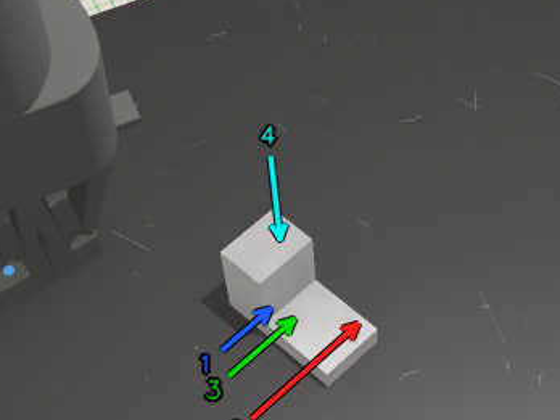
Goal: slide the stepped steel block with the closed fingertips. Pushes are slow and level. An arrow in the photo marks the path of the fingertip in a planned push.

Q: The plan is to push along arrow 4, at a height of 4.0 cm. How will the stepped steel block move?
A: It slides along with almost no turn.
